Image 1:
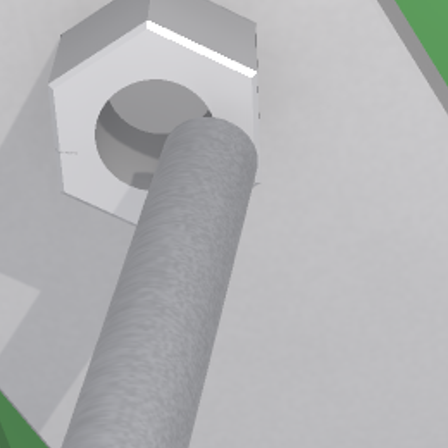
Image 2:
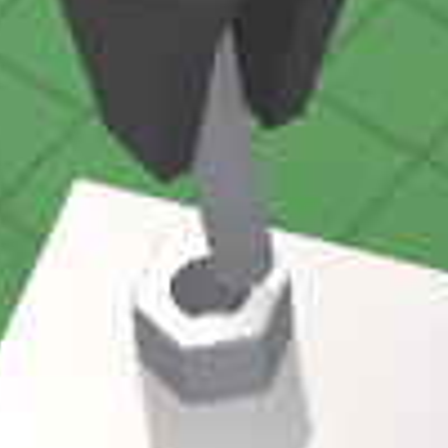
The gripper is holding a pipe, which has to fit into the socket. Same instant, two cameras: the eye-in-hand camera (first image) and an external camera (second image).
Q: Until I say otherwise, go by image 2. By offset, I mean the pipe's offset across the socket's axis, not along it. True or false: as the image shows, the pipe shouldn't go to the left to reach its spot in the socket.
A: False
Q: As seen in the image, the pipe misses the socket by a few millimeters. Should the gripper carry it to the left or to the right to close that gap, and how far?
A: To the left, 4 mm
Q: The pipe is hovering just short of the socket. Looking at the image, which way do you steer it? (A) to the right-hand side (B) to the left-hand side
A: B
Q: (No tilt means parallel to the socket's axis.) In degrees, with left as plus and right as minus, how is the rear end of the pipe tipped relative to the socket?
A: +3°
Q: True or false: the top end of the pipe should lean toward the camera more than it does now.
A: False
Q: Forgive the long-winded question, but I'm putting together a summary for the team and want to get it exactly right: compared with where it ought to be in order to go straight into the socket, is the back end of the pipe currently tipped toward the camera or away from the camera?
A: Toward
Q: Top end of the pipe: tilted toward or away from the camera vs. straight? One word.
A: toward
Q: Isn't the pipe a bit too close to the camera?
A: No
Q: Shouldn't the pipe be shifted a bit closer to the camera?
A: Yes
